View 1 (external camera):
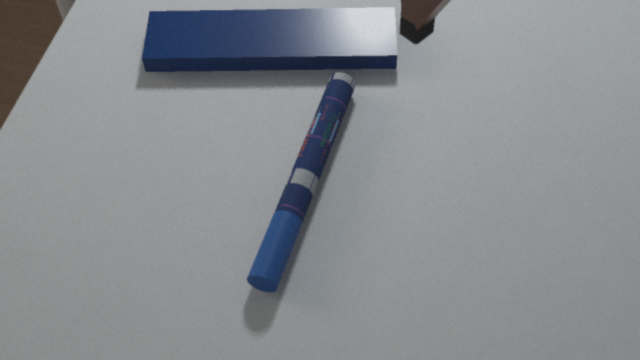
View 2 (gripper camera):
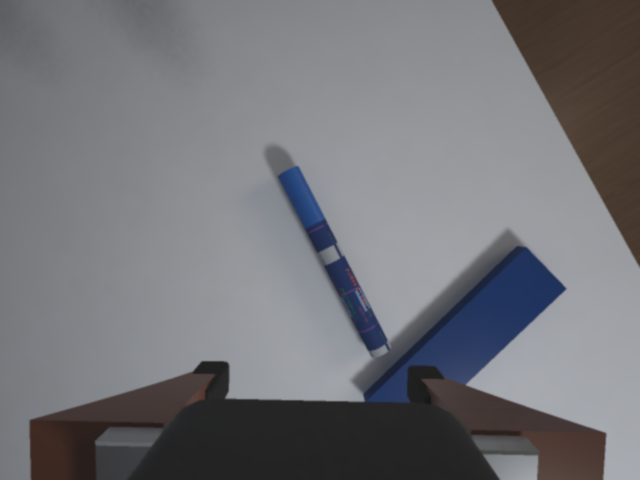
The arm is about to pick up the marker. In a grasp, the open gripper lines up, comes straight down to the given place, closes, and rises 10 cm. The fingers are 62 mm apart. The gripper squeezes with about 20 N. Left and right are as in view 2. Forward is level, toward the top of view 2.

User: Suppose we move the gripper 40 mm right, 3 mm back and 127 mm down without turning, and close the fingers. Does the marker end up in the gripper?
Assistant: Yes

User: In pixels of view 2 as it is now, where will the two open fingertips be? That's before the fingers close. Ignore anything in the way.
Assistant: (332, 303) and (420, 304)

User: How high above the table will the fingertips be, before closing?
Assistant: 5 mm

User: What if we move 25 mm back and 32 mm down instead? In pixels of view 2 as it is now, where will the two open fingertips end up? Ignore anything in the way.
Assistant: (249, 399) and (388, 402)

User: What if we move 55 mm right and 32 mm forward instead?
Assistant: (388, 285) and (568, 289)

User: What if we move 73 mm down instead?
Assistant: (263, 319) and (375, 322)

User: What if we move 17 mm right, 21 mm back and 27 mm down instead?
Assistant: (285, 397) and (430, 400)

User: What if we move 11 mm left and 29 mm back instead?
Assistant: (200, 457) and (375, 461)

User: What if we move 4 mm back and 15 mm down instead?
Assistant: (239, 370) and (397, 374)

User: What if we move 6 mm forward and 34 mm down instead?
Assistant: (248, 331) and (388, 334)

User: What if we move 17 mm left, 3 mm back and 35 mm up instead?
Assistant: (125, 450) and (372, 456)
